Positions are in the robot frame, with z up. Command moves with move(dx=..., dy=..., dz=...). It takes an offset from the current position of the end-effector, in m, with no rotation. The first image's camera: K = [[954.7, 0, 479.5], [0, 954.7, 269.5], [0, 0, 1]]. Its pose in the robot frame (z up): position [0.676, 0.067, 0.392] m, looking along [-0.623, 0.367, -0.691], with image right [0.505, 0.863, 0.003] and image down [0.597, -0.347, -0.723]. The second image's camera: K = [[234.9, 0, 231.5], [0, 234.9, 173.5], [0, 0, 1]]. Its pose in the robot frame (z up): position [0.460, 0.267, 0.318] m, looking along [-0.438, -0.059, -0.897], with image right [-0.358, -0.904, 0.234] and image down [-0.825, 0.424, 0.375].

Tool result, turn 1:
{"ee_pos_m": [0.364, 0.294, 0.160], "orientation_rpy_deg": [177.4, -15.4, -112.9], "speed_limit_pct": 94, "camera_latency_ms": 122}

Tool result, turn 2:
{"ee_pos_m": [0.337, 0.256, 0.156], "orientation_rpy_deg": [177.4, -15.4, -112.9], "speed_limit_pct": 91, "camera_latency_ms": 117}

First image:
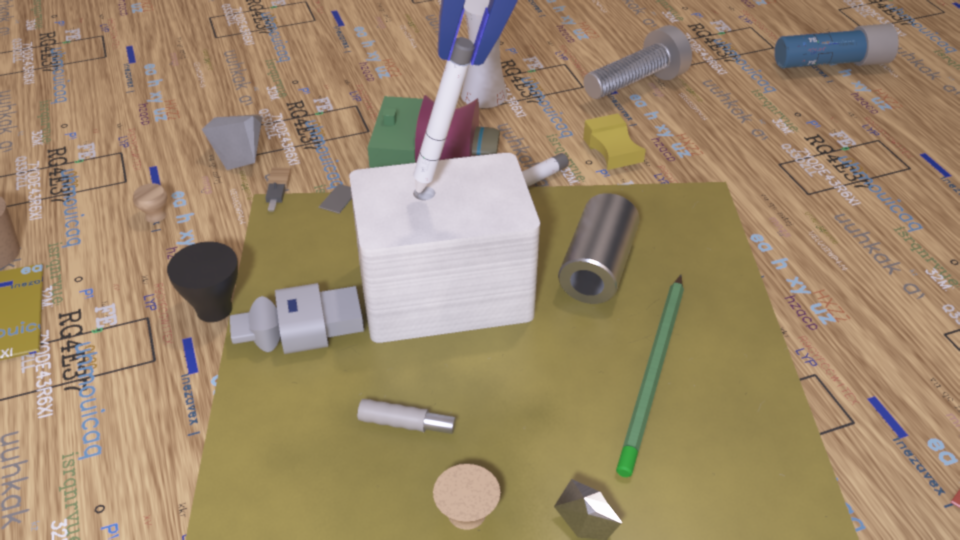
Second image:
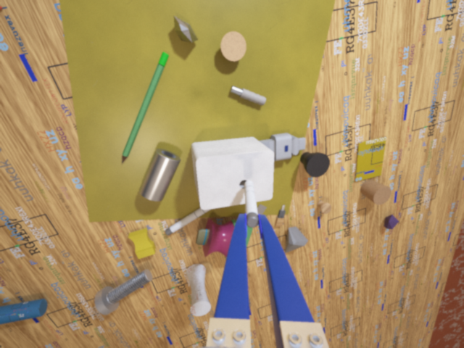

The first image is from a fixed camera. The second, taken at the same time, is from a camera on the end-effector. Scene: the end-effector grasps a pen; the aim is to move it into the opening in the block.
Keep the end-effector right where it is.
move(dx=0.000, dy=0.000, dz=0.000)

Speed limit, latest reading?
91%
